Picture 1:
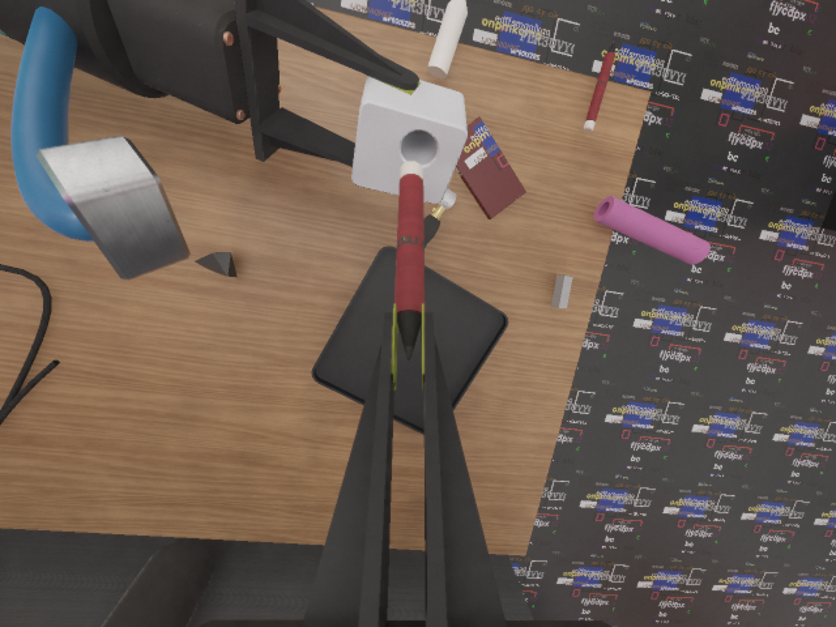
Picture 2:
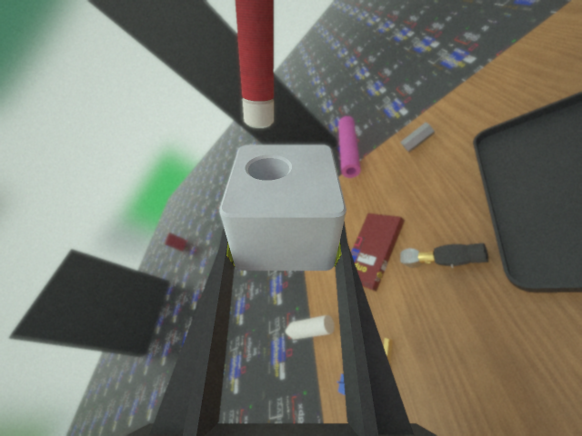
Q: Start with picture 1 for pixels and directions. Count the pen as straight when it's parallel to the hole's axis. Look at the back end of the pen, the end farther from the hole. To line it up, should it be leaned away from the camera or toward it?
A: Toward it
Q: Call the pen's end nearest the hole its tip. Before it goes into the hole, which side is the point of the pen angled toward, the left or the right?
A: It's angled toward the left.
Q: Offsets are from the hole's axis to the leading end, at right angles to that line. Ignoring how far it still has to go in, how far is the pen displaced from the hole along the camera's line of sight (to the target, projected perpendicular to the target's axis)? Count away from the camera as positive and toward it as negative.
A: -2.5 mm
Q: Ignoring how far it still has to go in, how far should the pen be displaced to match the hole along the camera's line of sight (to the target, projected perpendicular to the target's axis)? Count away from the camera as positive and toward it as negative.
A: +2.5 mm
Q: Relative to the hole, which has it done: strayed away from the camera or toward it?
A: toward
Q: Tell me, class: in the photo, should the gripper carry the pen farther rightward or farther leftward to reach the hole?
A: It should carry it farther rightward.
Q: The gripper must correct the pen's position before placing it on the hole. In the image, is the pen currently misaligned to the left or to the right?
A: To the left
